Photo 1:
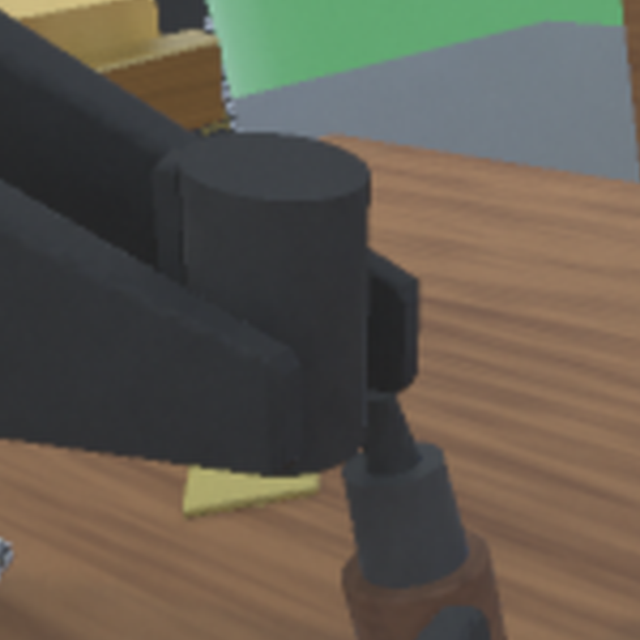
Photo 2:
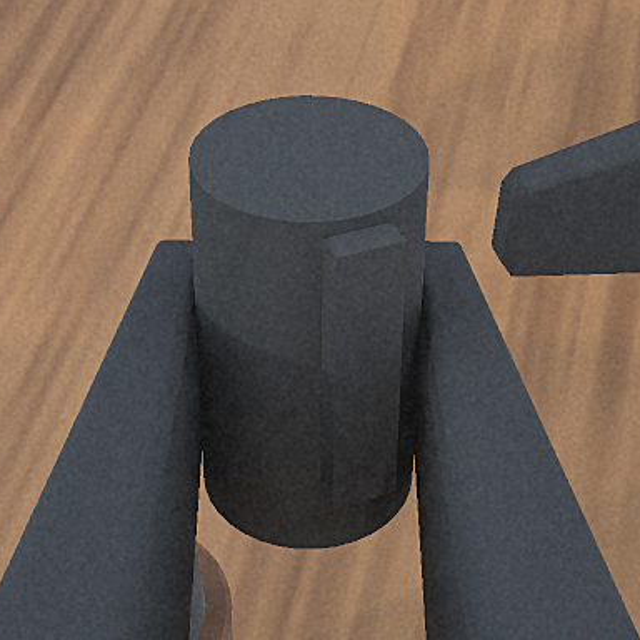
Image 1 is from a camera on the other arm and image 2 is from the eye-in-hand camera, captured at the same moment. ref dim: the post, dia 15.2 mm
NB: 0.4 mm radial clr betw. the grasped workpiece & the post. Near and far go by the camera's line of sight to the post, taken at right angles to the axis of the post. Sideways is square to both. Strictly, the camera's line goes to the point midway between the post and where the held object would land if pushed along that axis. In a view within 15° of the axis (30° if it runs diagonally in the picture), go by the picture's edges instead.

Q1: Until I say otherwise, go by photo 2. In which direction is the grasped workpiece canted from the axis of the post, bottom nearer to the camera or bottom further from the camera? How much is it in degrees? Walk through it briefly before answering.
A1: If it were straight, the grasped workpiece would be seen about 32° from end-on
It's seen about 46° from end-on
Its tail end leans 46 - 32 = 14° further from the camera, so its bottom points nearer to the camera
So: Nearer, 14°
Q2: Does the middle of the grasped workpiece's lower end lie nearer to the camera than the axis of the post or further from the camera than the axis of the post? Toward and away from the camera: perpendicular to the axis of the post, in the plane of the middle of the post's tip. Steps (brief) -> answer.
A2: Photo 2: bottom at (307, 472), post at (116, 478)
Photo 1: bottom at (282, 435), post at (377, 394)
Let g be the gap along the axis, d the offset away from photo 2's camera, and s the offset to the right in photo 2
s ≈ 17.7 mm
In photo 2 it looks -2.3 mm out along the axis: 0.53 g + 0.84 d - 0.1 s = -2.3
In photo 1 it looks -2.8 mm out along the axis: 0.92 g - 0.22 d - 0.32 s = -2.8
Solving: g = 2.6 mm, d = -2.3 mm
So: Nearer
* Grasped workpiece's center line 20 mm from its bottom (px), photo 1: (279, 285)
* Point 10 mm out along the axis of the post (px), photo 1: (361, 323)
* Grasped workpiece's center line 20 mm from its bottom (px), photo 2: (308, 298)
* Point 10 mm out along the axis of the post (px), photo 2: (108, 417)
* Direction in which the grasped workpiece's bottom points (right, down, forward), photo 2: [0.00, 0.86, 0.51]
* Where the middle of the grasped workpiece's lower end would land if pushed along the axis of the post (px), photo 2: (307, 486)
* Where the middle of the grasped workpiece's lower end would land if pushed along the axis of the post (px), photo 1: (287, 453)
